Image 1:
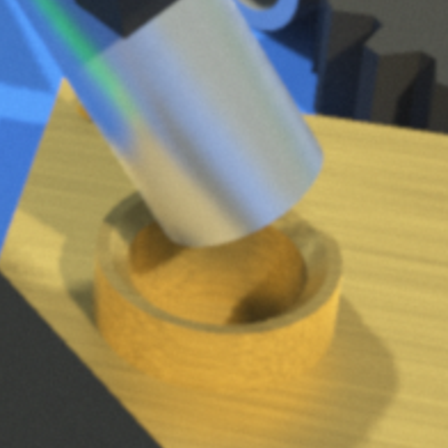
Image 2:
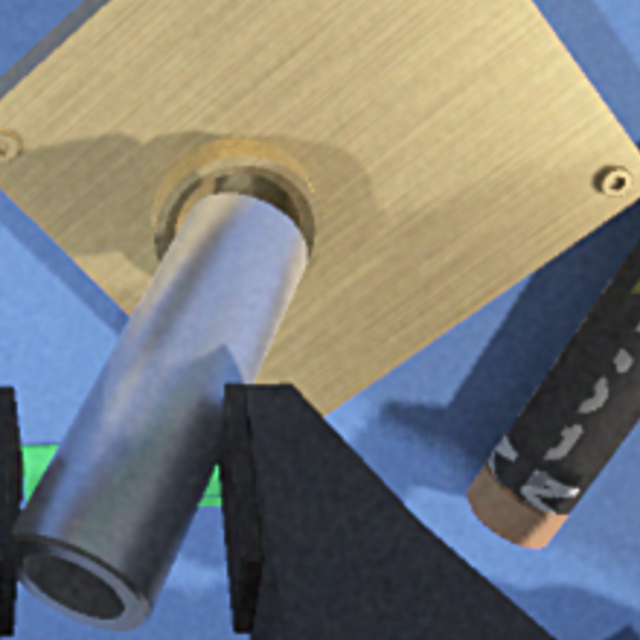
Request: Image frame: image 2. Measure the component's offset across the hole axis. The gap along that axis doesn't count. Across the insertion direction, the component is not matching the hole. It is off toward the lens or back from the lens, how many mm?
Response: Toward the lens, 3 mm.
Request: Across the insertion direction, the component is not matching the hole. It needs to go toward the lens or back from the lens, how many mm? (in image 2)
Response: Back from the lens, 3 mm.
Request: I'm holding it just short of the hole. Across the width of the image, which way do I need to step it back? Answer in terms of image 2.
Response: To the left.
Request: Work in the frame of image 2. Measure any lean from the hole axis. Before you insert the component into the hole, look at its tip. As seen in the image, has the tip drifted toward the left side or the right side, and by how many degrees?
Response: The right side, 29 degrees
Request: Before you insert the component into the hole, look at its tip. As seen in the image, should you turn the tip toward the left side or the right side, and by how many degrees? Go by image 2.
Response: The left side, 29 degrees
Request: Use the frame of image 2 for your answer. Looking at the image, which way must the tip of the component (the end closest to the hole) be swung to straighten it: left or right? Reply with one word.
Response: left
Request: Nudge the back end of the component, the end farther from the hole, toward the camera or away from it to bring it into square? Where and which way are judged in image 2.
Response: Toward the camera
